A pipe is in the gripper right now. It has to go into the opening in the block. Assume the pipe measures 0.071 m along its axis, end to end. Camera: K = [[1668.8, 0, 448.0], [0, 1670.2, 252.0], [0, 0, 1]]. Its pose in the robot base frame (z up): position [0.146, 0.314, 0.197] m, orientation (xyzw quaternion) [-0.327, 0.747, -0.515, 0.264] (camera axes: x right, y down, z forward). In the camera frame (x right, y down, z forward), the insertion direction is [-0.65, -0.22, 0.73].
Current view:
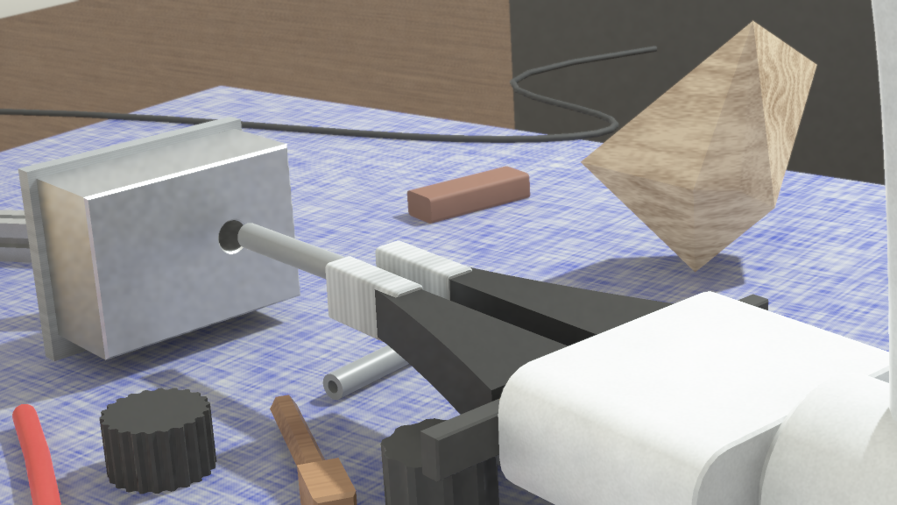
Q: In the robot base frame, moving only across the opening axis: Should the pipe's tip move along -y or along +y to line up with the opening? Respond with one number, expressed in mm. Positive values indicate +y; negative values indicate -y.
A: -1

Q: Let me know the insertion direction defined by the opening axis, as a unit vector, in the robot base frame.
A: [1.00, 0.00, 0.00]

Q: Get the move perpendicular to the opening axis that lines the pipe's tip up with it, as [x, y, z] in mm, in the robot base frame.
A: [0.0, -1.4, -3.1]

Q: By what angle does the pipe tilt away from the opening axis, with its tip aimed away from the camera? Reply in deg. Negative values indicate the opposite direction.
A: 0

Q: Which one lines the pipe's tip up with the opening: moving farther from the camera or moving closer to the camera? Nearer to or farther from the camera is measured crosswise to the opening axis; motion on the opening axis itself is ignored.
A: farther

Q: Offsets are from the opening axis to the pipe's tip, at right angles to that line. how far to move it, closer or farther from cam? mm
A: farther, 3 mm

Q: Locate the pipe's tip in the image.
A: [248, 235]

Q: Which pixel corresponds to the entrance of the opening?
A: [233, 236]

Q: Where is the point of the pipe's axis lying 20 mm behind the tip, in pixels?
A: [286, 249]

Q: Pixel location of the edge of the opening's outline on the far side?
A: [245, 240]

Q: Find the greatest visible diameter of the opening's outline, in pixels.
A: 32

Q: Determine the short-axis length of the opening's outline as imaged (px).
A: 26

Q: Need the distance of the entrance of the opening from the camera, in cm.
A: 52.4 cm

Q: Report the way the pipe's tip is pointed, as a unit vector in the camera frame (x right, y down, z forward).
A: [-0.65, -0.22, 0.73]

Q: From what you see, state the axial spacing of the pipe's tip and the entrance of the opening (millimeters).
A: 11

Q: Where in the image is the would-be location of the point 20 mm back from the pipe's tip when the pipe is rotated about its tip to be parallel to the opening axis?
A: [286, 249]

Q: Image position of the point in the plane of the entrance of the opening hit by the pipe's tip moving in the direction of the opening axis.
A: [228, 228]

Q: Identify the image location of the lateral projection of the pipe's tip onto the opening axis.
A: [253, 244]
